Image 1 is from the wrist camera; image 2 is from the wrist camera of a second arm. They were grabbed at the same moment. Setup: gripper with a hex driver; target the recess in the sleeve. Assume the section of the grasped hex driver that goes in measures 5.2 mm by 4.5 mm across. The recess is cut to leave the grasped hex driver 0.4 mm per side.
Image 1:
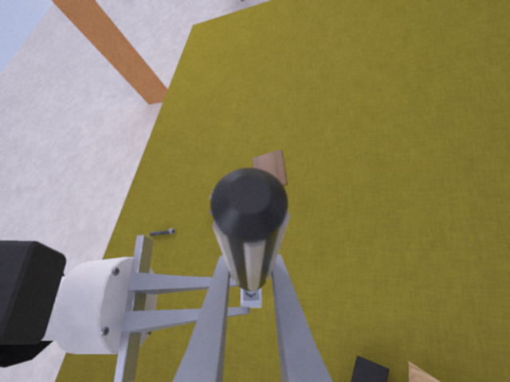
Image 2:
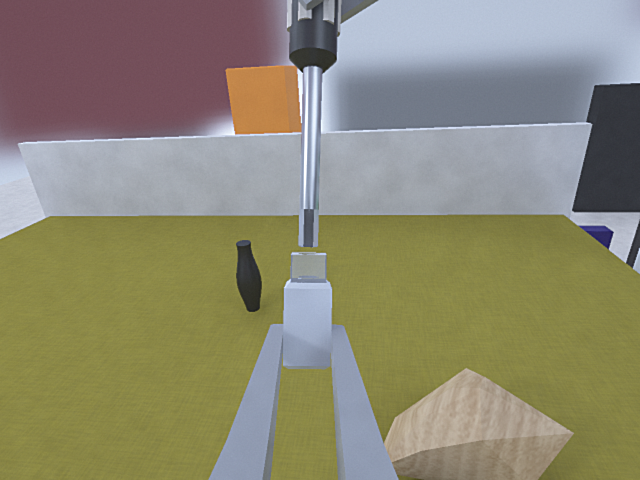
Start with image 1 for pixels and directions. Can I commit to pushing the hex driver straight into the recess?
Yes. It's lined up and straight, so slide it straight in.
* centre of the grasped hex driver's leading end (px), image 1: x=251, y=290
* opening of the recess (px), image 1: x=251, y=291
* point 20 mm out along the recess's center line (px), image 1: x=250, y=285
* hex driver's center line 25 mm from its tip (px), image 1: x=251, y=283
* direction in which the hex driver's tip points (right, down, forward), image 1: [-0.01, 0.43, 0.90]
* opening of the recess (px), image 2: x=308, y=253
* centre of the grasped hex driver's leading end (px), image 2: x=308, y=246
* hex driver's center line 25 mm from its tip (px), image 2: x=310, y=153
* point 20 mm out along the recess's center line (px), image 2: x=310, y=178
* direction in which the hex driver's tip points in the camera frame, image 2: [-0.03, 1.00, 0.04]
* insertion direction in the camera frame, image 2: [-0.02, 1.00, 0.03]
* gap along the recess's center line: 2 mm
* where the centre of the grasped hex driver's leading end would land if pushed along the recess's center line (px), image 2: x=308, y=253
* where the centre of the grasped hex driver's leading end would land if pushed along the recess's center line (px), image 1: x=251, y=290
